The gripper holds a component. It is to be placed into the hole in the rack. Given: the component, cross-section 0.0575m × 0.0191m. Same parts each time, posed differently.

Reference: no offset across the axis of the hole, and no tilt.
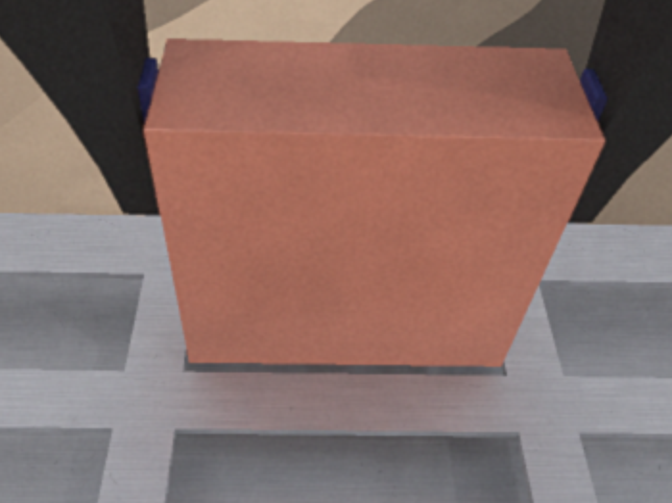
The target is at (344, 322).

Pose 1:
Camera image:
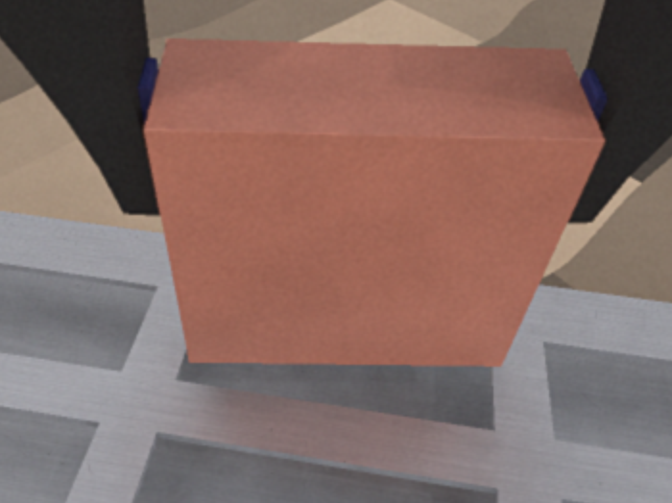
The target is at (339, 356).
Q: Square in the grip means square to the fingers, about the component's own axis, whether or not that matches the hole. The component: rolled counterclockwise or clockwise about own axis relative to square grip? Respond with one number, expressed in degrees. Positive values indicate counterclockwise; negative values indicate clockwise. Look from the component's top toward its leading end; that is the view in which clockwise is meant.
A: 0.0
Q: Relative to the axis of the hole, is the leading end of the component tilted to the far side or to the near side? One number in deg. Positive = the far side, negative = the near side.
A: 6.0
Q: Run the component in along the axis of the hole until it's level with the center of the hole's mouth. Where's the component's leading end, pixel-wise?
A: (342, 343)

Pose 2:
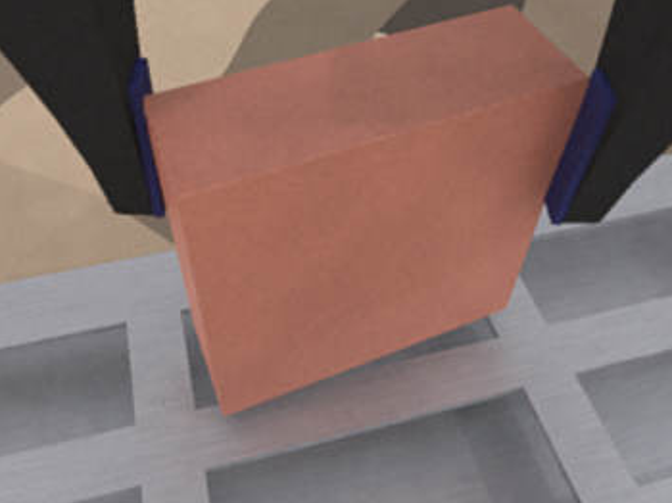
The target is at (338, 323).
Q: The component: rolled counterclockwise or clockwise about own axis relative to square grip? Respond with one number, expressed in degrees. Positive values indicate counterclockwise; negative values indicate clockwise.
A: 22.0
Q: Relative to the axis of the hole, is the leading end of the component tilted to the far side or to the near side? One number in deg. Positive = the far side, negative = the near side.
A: 0.5
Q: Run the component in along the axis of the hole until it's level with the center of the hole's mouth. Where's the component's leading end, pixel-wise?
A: (350, 328)

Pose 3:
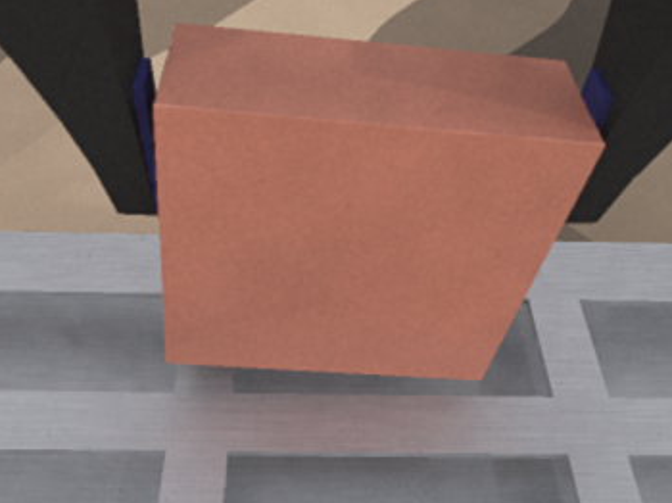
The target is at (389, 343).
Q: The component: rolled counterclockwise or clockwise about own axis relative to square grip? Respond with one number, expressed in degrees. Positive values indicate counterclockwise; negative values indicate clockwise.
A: 0.1
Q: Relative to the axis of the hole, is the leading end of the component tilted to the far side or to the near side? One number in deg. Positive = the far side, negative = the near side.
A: -4.0
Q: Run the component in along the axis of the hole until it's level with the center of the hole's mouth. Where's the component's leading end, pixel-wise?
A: (324, 340)

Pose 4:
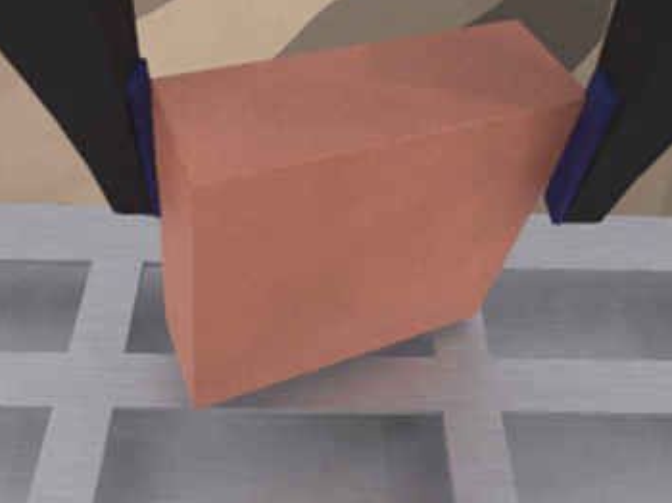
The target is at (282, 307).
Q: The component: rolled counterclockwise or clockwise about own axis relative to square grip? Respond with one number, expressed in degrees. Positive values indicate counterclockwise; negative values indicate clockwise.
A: 22.6
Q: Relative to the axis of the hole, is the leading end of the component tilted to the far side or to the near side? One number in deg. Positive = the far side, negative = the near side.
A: 0.5
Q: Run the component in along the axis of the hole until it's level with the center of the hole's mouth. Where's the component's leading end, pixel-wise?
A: (324, 328)

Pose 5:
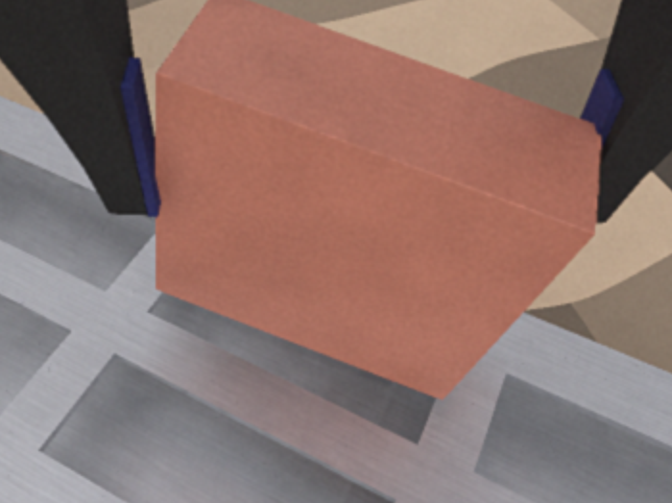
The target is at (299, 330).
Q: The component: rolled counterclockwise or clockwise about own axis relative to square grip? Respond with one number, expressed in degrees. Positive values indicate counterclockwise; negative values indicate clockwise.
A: -17.9
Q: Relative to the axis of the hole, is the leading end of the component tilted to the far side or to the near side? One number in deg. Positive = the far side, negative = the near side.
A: 5.8
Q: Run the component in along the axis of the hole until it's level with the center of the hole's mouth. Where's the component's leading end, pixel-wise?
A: (311, 325)

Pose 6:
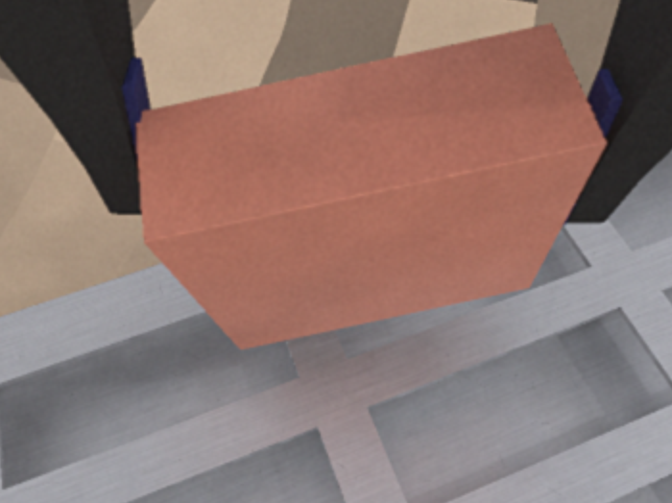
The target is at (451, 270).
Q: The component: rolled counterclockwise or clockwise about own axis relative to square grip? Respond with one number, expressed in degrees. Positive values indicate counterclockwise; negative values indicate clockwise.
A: 10.9
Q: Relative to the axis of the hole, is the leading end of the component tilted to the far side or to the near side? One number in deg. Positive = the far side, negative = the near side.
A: 10.2
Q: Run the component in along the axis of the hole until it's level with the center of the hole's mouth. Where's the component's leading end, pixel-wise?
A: (371, 307)

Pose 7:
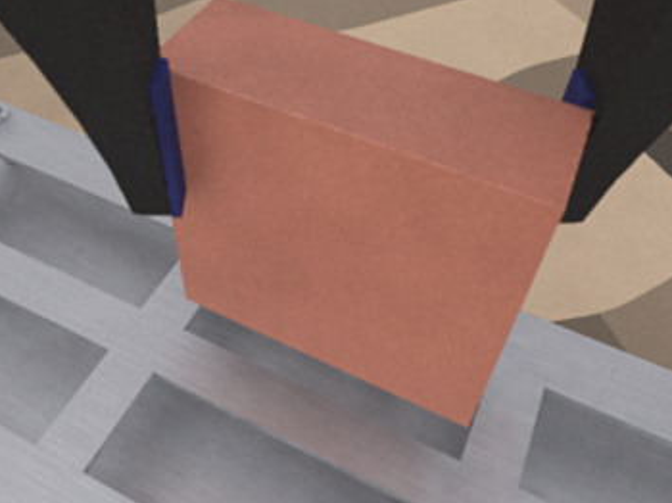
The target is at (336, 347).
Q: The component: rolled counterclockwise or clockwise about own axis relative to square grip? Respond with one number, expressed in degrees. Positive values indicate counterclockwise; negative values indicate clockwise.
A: -26.0
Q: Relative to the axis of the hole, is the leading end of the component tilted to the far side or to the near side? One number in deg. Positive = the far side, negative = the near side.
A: 0.0
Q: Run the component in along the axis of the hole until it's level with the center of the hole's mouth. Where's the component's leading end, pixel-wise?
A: (336, 346)
